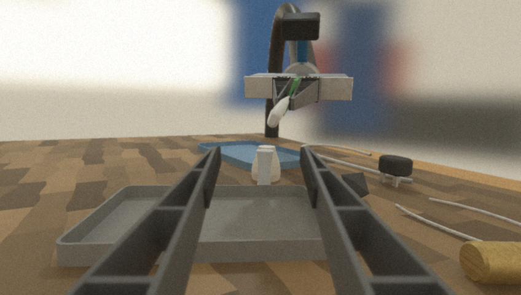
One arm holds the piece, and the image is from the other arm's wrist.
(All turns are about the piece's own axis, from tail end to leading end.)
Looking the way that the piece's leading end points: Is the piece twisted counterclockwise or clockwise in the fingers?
counterclockwise
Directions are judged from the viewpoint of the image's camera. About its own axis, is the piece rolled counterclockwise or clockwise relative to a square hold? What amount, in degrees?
clockwise, 19.3°
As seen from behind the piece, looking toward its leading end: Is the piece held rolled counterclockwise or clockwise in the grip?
counterclockwise
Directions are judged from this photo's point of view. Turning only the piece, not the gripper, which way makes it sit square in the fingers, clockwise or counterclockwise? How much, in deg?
counterclockwise, 19.3°
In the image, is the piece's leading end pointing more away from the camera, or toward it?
toward
